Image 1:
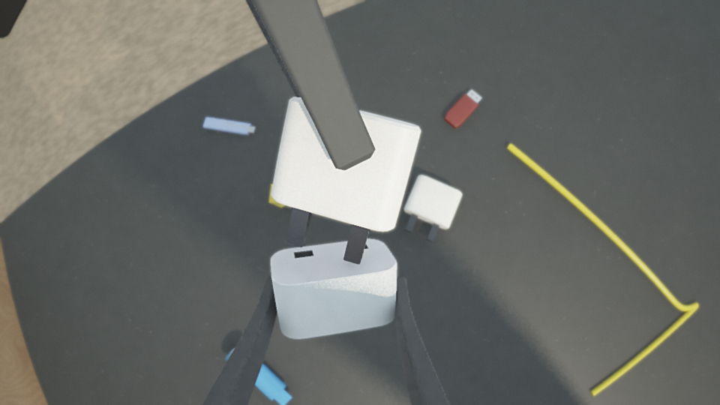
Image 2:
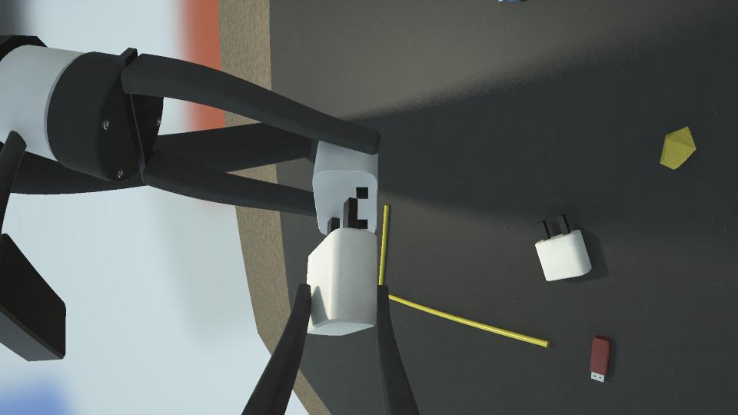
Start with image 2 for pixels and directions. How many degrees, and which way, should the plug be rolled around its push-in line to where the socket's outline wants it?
23° counterclockwise.
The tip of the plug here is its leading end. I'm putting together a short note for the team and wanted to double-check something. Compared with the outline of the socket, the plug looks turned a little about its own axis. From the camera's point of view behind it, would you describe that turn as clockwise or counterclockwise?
Clockwise
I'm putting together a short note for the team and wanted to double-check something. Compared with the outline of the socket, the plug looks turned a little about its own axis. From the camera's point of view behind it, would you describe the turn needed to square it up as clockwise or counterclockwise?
Counterclockwise
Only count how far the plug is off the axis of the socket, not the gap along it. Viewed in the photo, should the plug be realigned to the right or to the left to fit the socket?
Right
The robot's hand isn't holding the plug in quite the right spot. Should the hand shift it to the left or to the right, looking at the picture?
It should shift it to the right.
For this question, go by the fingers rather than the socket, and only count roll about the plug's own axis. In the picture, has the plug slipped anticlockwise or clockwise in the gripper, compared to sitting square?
clockwise
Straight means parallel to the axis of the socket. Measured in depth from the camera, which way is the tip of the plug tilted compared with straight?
Toward the camera
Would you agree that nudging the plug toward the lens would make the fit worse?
Yes
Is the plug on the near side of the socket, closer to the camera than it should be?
Yes
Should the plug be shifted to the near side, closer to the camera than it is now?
No
